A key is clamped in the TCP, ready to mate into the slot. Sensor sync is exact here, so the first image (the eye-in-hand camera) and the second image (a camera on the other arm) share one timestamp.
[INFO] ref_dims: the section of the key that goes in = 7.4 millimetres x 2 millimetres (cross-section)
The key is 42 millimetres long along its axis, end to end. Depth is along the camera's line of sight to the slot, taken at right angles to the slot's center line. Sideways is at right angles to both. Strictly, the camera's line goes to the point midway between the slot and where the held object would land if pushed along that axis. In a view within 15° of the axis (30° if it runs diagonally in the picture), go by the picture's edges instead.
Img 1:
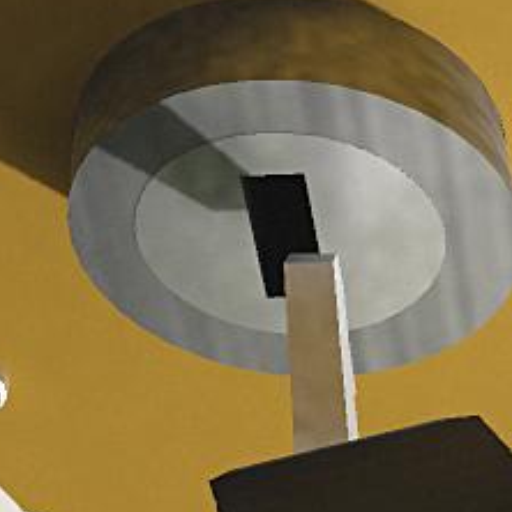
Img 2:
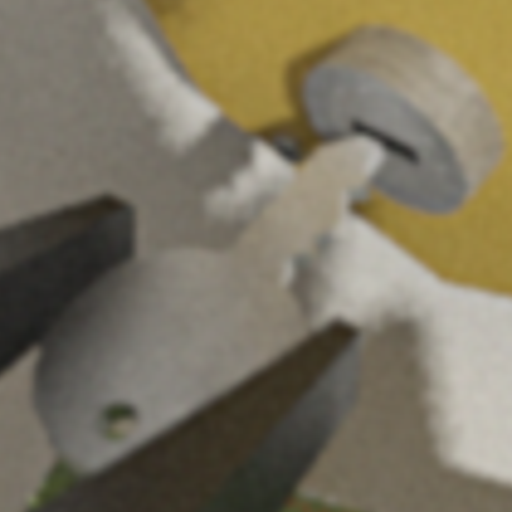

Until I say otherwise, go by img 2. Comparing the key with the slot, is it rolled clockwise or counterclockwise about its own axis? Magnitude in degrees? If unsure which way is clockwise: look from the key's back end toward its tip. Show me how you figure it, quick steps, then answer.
Across its tip, its midline runs from (363, 143) to (381, 151)
Matched to the slot, that would run from (363, 143) to (381, 151)
So it's rolled about 0°
Answer: 0°
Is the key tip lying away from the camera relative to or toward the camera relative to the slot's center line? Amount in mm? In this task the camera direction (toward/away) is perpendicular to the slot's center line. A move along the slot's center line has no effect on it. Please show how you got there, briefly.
Img 2: tip at (372, 147), slot at (385, 141)
Img 1: tip at (316, 270), slot at (284, 236)
Let g be the gap along the axis, d the offset away from img 2's camera, and s the offset to the right in img 2
s ≈ -0.5 mm
In img 2 it looks 1.3 mm out along the axis: 0.89 g + 0.46 d = 1.3
In img 1 it looks 1.2 mm across the axis (right is positive): -0.9 d - 0.43 s = 1.2
Solving: g = 2.0 mm, d = -1.1 mm
Answer: Toward, 1.1 mm
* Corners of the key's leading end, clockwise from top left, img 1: (289, 253), (336, 253), (343, 287), (296, 287)
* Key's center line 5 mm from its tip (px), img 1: (322, 356)
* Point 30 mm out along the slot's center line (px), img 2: (191, 360)
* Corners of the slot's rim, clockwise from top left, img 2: (350, 116), (417, 148), (420, 166), (354, 134)
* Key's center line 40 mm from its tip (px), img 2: (103, 450)
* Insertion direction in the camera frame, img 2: [0.58, -0.67, 0.47]
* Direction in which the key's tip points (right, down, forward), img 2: [0.58, -0.67, 0.47]
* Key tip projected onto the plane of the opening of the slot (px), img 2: (384, 133)
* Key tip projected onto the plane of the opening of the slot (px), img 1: (314, 238)
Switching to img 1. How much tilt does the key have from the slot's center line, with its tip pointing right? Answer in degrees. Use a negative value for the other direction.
0
